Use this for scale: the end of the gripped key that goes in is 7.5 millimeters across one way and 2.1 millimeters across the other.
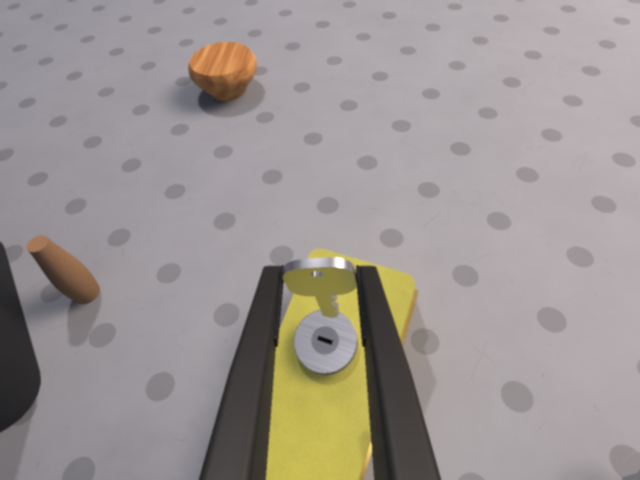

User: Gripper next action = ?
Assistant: Swing the gripped key's back end 6 degrees down in the image, pivoting on its leading end. Roll it 21 degrees clockwise, as seen from its back end. Shift the gripped key 8.7 mm left and 2.7 mm down in the image. Then guide it straight in.

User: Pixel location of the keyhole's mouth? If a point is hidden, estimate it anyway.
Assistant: [325, 340]

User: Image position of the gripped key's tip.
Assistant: [333, 315]

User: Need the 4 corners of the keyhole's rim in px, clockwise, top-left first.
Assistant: [318, 335], [333, 340], [331, 345], [316, 339]

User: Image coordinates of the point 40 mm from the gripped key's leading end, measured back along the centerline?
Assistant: [318, 273]

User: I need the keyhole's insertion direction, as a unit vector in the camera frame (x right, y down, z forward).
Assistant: [0.15, 0.39, 0.91]

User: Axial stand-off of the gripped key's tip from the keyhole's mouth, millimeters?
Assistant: Unclear when looking along the axis: probably 25 to 46 mm. A side view would help.

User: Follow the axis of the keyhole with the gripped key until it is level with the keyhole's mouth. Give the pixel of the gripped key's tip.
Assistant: [342, 334]
